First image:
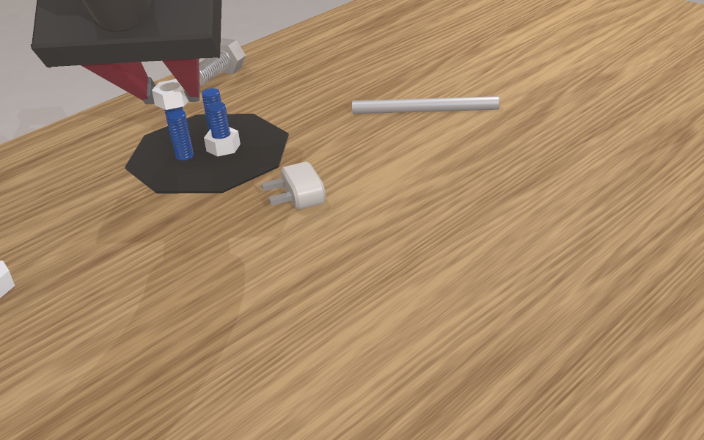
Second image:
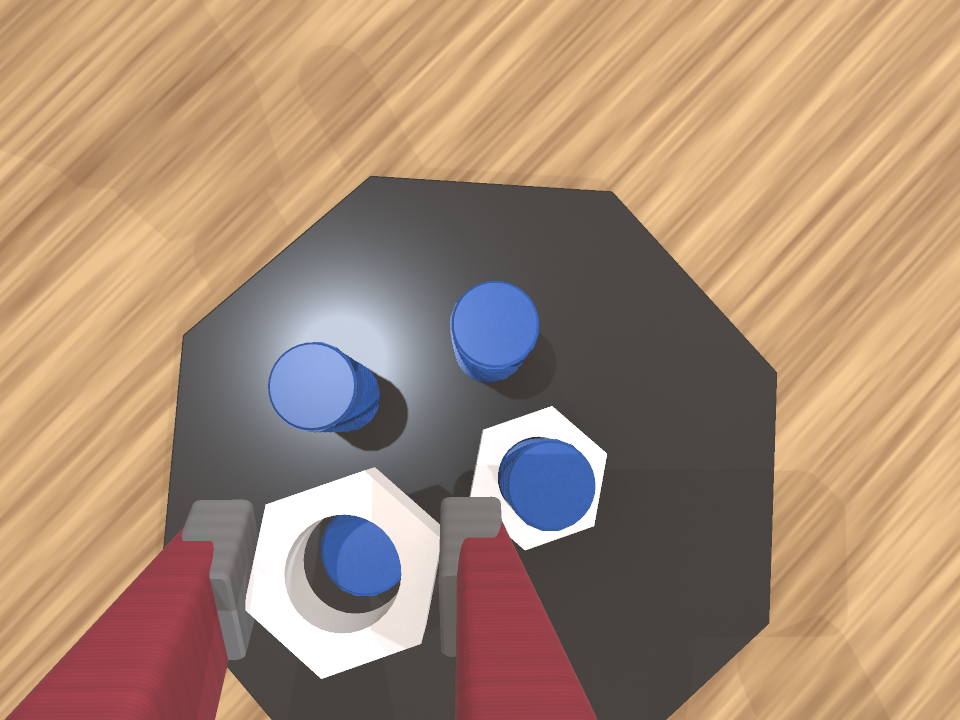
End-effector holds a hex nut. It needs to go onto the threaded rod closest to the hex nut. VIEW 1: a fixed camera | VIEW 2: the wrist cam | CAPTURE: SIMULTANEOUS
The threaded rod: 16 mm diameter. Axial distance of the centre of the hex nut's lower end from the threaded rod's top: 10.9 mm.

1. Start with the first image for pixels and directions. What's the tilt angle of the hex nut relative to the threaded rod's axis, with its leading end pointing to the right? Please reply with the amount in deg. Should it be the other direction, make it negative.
1

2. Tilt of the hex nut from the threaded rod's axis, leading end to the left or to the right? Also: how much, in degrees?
Right, 1°

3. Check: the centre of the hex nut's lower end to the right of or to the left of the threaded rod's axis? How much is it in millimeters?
Left, 0.2 mm
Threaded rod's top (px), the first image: (175, 113)
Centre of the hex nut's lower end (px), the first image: (173, 101)
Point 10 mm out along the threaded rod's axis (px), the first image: (173, 102)
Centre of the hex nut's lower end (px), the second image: (356, 559)
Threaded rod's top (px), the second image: (365, 550)
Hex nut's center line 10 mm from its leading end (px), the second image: (346, 569)
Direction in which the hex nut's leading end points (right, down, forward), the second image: [0.00, 0.09, 1.00]
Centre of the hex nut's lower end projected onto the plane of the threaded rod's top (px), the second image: (364, 550)
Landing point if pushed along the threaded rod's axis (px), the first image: (175, 113)

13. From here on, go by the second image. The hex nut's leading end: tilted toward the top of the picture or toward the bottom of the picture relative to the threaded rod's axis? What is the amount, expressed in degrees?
0°

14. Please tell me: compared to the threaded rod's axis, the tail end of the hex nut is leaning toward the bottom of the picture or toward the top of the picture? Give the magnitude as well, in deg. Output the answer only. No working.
0°
